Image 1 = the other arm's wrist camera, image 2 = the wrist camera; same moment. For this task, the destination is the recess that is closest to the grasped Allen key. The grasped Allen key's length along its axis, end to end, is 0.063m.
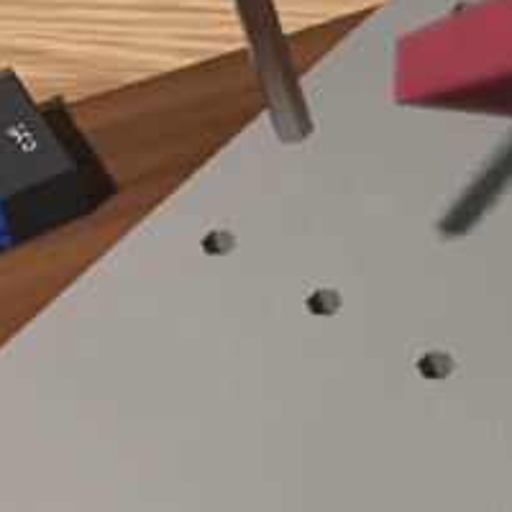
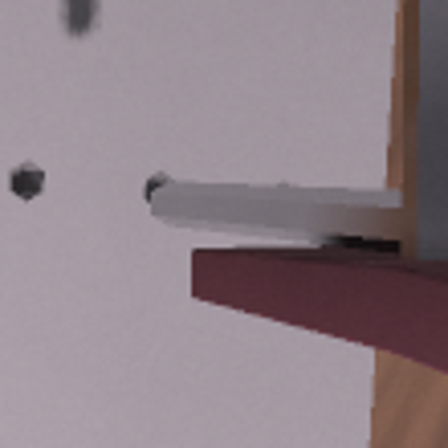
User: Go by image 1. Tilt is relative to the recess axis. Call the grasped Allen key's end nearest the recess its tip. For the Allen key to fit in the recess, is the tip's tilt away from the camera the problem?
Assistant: No
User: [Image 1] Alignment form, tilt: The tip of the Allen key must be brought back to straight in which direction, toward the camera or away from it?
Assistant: The tip must be brought back 7° away from the camera.
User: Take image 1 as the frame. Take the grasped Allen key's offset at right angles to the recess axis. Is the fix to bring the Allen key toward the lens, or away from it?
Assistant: Away from the lens, 2 mm.
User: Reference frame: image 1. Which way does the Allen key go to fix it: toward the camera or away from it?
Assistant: Away from the camera, 2 mm.
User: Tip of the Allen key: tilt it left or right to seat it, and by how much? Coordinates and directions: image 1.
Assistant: Left by 8°
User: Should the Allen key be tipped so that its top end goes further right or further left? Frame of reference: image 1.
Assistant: right
